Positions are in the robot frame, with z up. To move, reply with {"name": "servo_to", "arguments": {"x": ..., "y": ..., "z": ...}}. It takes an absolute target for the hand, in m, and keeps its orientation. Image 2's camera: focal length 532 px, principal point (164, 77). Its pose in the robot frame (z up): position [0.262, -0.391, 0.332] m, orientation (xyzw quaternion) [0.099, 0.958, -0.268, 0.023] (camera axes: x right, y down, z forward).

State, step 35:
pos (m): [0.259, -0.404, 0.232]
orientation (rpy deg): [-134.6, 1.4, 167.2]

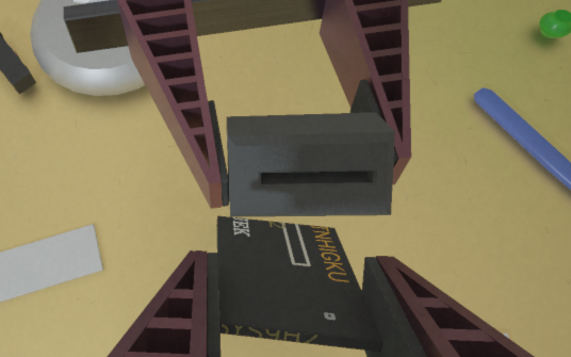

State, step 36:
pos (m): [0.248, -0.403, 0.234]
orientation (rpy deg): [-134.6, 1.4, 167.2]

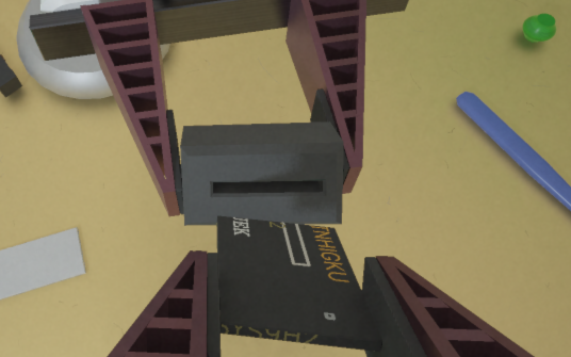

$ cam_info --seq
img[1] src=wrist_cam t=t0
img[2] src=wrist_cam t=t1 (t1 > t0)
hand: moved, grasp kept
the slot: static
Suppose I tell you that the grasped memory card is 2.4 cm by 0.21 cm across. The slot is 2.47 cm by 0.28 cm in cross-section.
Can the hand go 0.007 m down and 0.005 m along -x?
{"name": "servo_to", "arguments": {"x": 0.243, "y": -0.403, "z": 0.227}}
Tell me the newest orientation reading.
[-134.6, 1.4, 167.2]
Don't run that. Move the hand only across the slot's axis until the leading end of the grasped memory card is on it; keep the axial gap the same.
{"name": "servo_to", "arguments": {"x": 0.248, "y": -0.405, "z": 0.236}}
